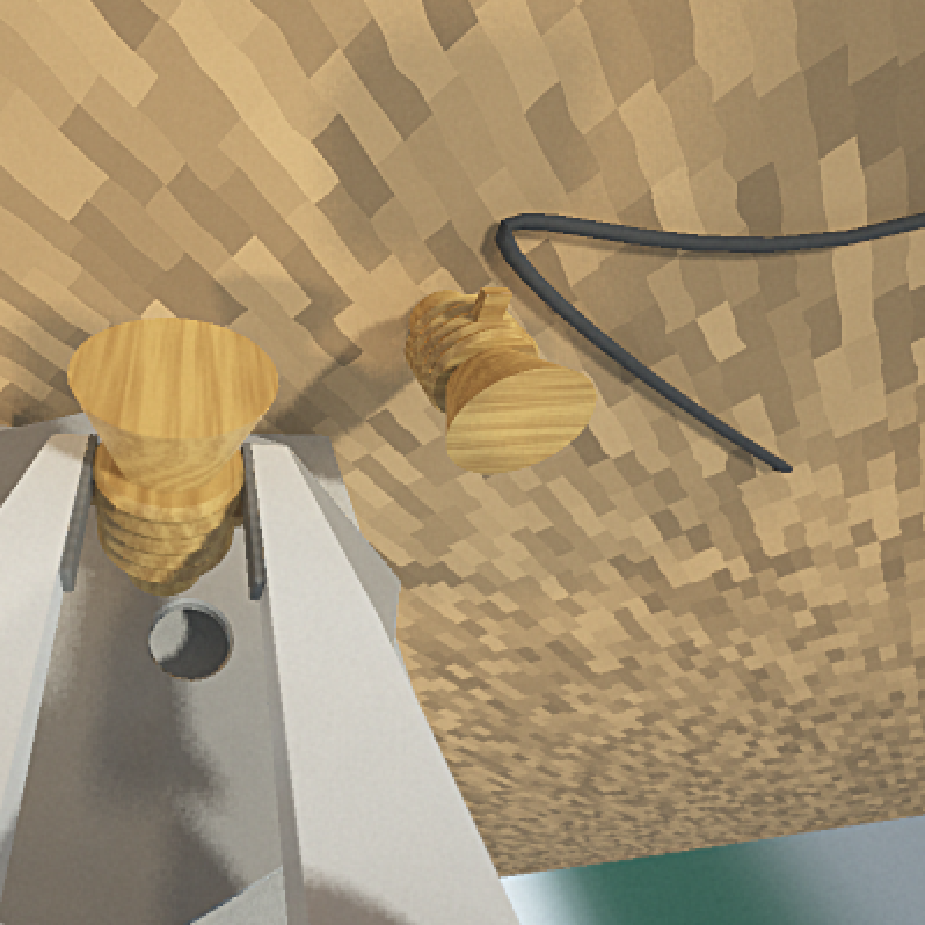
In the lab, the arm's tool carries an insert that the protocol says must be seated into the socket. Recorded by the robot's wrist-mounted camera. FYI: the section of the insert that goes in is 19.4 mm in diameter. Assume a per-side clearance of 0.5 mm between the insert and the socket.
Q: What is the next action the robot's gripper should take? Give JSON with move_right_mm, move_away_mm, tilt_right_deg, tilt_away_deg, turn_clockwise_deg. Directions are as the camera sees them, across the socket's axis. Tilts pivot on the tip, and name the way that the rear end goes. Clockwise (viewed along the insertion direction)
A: {"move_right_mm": 8.3, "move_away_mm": -11.4, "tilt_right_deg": 0, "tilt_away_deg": -1, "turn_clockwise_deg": 0}
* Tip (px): (164, 564)
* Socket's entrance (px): (190, 637)
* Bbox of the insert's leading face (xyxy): [127, 535, 200, 596]
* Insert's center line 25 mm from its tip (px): (167, 497)
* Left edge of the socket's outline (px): (150, 633)
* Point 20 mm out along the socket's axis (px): (195, 594)
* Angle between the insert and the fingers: 90 degrees
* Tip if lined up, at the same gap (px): (194, 608)
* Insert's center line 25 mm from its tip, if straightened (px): (167, 498)
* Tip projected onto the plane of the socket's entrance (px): (162, 594)
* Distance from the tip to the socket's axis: 1.41 cm
